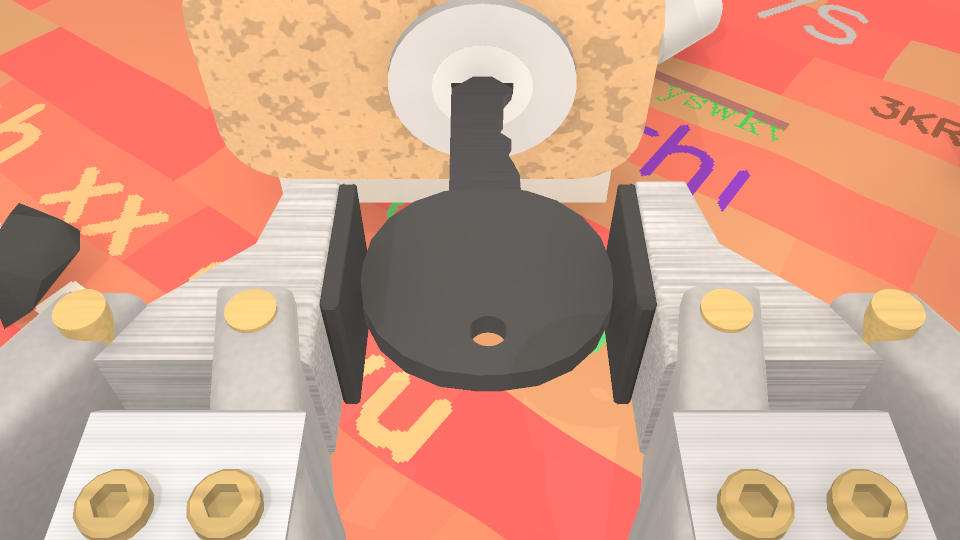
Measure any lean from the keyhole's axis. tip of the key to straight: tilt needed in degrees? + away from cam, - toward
-2°

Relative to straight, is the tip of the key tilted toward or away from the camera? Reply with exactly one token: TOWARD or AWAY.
AWAY

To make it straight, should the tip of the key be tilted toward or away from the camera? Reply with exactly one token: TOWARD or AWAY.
TOWARD

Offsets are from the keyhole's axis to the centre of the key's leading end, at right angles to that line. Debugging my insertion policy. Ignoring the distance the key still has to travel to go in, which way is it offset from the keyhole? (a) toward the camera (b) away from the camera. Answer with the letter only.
a

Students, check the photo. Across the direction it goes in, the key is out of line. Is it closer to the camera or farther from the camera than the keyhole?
Closer

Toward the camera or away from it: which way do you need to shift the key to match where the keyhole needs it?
Away
